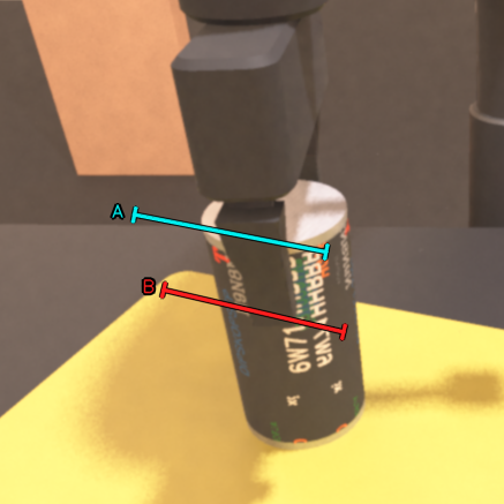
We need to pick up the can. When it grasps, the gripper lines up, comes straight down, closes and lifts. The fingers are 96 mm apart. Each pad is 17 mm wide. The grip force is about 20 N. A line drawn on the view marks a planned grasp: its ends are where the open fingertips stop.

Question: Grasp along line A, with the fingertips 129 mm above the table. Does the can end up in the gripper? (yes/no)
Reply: no
